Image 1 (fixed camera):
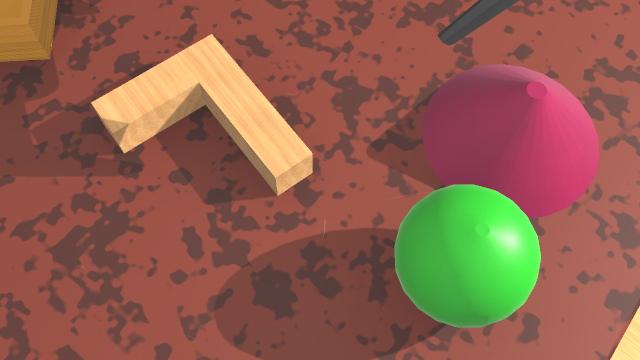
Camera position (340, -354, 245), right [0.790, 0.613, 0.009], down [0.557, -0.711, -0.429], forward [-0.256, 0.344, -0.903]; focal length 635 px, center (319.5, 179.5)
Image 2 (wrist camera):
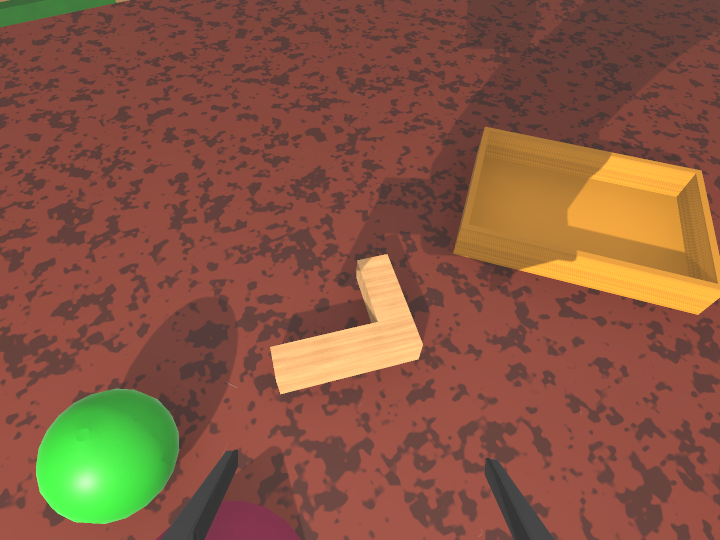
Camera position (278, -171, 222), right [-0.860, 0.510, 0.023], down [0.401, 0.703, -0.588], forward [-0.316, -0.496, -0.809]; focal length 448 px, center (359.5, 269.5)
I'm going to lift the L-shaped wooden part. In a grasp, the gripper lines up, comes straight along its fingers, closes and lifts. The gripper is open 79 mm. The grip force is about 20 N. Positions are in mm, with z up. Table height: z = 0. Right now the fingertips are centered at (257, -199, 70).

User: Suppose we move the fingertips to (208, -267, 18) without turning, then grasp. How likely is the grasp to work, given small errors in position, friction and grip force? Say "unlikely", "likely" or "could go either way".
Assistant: could go either way
